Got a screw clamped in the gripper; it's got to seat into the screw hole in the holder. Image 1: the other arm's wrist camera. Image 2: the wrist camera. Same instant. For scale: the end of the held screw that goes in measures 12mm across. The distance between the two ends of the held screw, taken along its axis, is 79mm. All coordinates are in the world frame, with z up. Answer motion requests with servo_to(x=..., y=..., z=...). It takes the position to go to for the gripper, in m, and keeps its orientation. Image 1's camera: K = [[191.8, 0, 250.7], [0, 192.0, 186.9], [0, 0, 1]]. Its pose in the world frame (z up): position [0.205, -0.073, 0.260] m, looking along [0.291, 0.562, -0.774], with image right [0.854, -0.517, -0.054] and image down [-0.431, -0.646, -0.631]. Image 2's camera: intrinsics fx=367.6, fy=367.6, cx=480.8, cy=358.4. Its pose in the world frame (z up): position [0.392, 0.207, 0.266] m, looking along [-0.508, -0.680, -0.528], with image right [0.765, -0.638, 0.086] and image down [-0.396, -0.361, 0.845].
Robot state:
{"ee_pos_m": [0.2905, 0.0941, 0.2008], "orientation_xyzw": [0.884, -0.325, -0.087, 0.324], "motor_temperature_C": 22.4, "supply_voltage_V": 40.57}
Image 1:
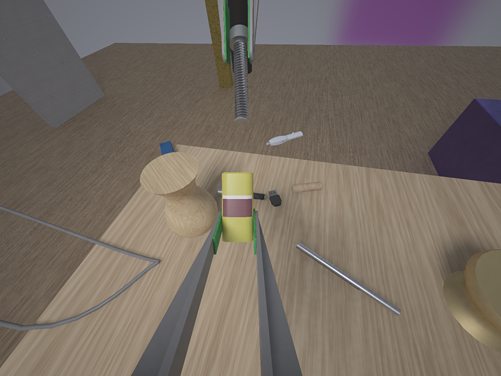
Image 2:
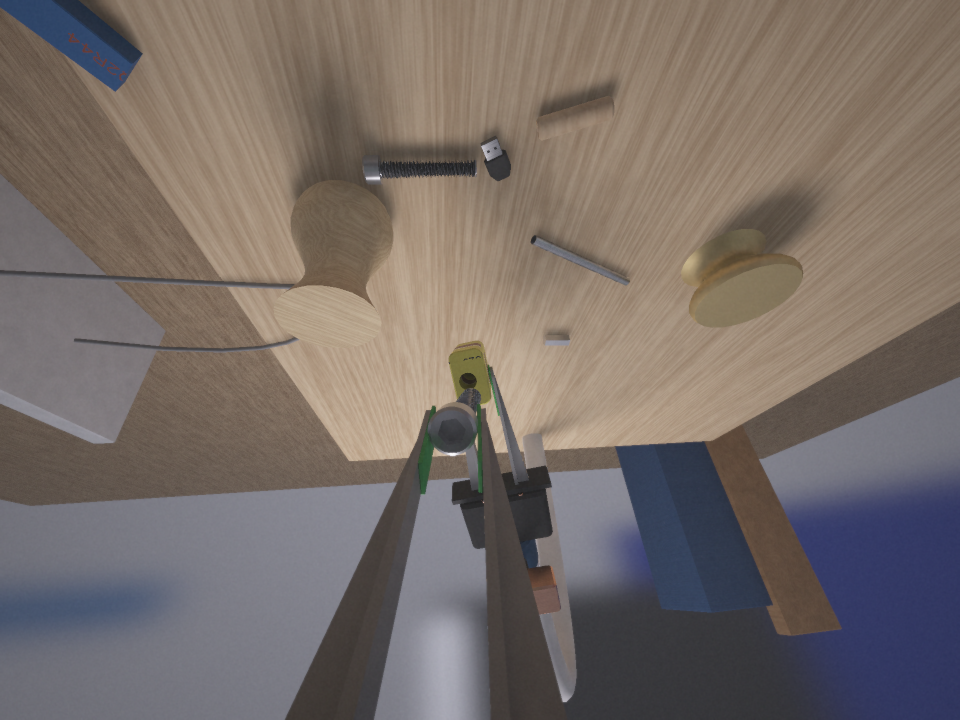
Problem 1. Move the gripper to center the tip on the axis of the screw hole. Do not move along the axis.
servo_to(x=0.2871, y=0.0971, z=0.2001)
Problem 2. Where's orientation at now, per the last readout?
[0.884, -0.325, -0.087, 0.324]
